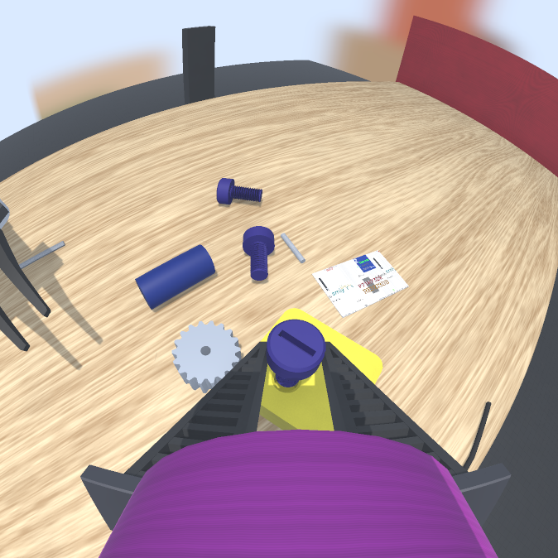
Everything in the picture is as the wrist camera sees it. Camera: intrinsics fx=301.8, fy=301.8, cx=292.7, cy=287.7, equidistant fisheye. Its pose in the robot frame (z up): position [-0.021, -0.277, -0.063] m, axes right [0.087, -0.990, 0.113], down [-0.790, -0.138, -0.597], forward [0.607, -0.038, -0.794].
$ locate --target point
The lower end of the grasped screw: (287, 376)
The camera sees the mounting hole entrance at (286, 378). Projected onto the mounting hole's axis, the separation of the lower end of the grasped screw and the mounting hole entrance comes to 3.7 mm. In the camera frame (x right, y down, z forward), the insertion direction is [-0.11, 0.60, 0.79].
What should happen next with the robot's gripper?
It's lined up and straight, so push it straight in.
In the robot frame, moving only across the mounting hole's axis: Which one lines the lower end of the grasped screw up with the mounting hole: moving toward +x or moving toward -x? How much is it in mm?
0 mm
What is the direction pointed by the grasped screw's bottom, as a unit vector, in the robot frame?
[0.00, 0.00, -1.00]
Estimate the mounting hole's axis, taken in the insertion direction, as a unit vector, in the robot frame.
[0.00, 0.00, -1.00]
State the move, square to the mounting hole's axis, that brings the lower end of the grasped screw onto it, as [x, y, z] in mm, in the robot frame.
[-0.1, 0.1, 0.0]
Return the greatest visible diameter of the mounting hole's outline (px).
25 px
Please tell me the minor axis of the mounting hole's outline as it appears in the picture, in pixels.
23 px
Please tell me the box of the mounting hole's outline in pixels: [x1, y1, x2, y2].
[274, 367, 299, 390]
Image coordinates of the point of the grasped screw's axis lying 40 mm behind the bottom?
(294, 350)
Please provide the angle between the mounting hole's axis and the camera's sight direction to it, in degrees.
20°
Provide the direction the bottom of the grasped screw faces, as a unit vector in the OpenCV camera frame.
[-0.11, 0.60, 0.79]
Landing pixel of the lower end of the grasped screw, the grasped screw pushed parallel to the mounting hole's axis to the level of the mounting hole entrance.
(287, 378)
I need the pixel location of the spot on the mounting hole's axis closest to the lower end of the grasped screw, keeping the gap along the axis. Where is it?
(287, 376)
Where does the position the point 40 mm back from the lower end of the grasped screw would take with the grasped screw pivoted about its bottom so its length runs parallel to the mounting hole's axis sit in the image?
(294, 350)
